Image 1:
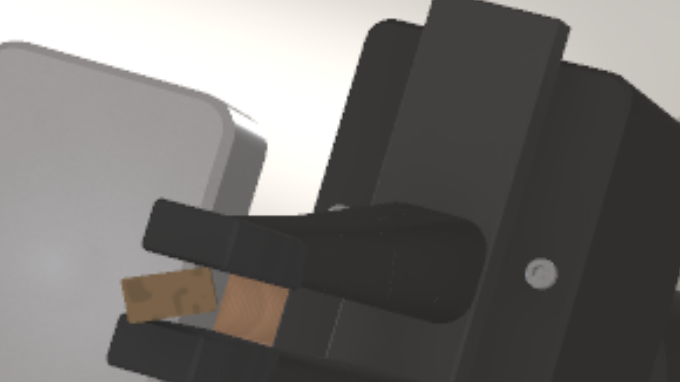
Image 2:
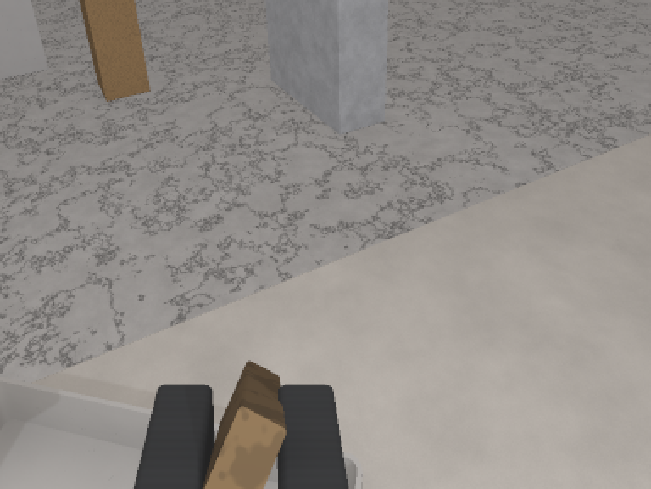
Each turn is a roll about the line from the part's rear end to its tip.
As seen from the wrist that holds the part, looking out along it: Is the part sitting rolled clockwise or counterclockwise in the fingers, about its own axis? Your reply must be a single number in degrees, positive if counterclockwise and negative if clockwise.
-25
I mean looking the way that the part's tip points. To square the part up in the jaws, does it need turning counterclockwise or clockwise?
counterclockwise
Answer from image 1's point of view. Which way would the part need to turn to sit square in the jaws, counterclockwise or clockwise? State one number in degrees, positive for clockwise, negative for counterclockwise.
25
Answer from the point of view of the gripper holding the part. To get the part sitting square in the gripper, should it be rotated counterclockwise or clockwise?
counterclockwise
